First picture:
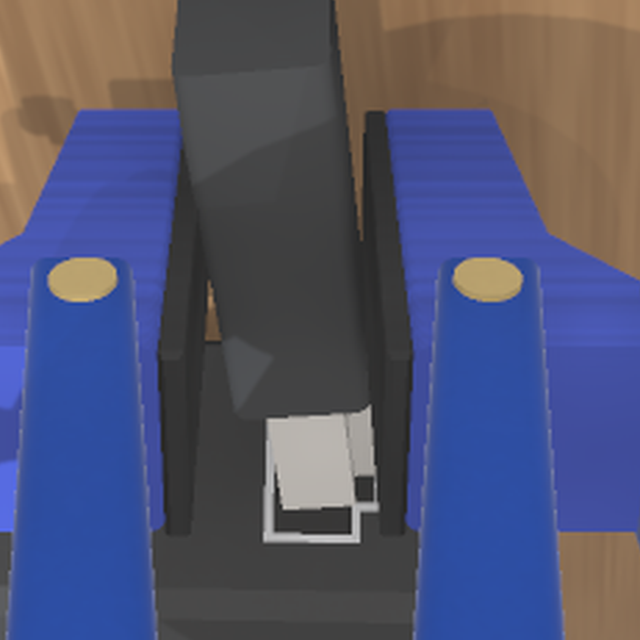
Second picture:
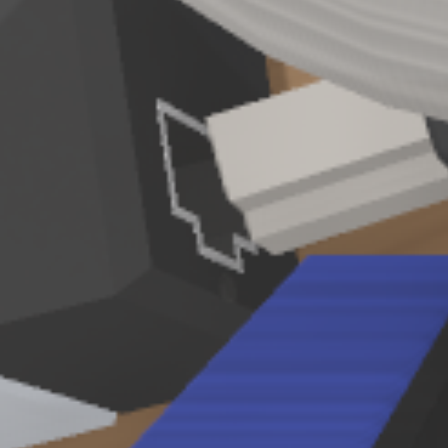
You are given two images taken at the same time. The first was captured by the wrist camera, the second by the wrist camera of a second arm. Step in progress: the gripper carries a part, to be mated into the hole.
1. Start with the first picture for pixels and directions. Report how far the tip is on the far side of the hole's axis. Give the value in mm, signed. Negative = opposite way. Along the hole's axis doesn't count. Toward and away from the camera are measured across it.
0.5
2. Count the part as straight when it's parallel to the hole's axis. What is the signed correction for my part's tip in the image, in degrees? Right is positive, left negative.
-6°
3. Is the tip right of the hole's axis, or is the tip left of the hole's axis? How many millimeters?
right, 0.6 mm
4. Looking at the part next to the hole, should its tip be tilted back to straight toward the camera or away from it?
Its tip should be tilted back away from the camera.
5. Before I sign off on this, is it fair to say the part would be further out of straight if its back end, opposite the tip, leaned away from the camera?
Yes
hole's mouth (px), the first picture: [312, 475]
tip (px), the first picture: [318, 458]
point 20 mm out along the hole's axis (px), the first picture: [315, 349]
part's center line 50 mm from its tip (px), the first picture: [255, 26]
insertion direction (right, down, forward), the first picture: [0.00, 0.72, 0.70]
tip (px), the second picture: [240, 180]
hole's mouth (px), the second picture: [208, 178]
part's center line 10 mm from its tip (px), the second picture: [374, 137]
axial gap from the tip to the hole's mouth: 2.2 mm
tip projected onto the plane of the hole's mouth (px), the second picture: [212, 187]
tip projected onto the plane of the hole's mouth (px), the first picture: [318, 470]
